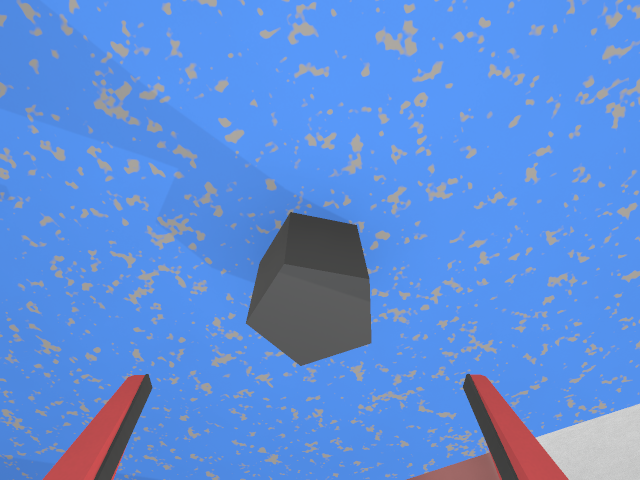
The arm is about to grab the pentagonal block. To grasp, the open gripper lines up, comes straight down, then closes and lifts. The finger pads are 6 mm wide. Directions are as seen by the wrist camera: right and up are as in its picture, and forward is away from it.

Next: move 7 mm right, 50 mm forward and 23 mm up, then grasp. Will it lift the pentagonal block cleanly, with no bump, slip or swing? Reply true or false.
true
